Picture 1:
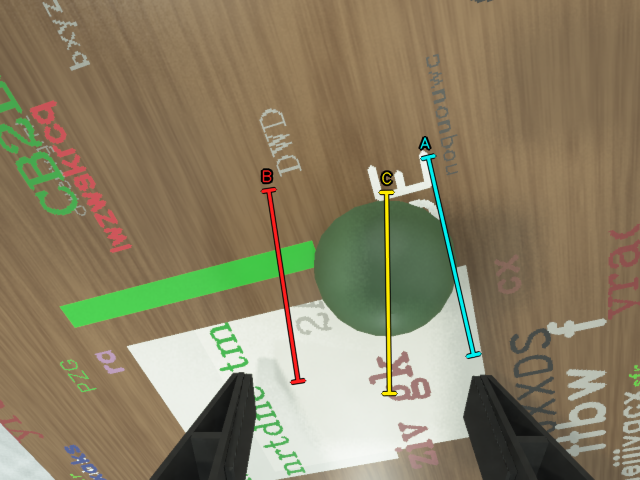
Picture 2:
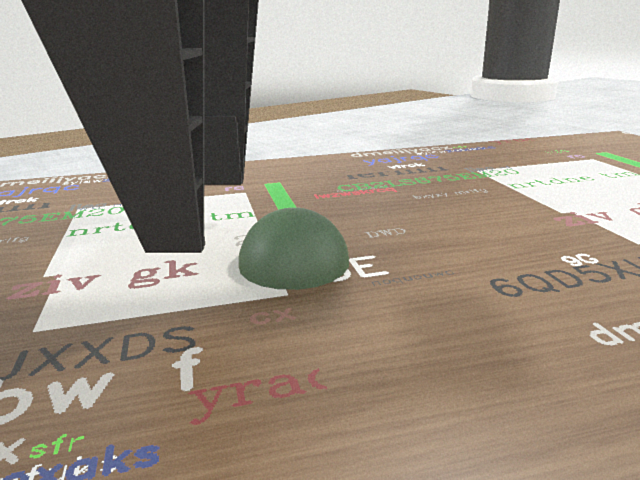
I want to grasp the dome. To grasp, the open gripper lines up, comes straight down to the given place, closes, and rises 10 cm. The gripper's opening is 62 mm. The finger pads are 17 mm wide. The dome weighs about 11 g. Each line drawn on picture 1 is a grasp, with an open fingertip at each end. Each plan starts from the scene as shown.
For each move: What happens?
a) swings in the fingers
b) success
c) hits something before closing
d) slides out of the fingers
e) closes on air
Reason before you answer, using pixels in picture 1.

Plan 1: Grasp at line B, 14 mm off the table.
Open fingertips: (268, 190) and (298, 381)
Way in: clear.
Between the pads: nothing. They close 4 mm to the side of it.
Answer: e

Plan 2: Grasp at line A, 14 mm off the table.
Open fingertips: (428, 157) and (473, 355)
Way in: clear.
The fingers overlap it by 5 mm from their tips.
They meet a corner or a slope.
That's too steep for friction to hold.
Answer: d
